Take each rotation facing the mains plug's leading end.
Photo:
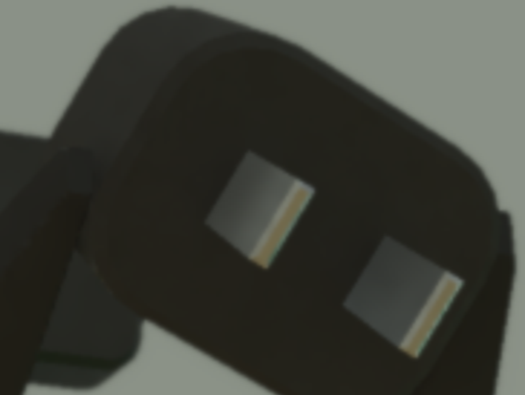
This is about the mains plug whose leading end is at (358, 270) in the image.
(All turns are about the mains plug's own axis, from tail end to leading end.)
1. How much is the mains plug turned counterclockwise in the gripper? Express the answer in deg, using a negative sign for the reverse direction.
-22.4
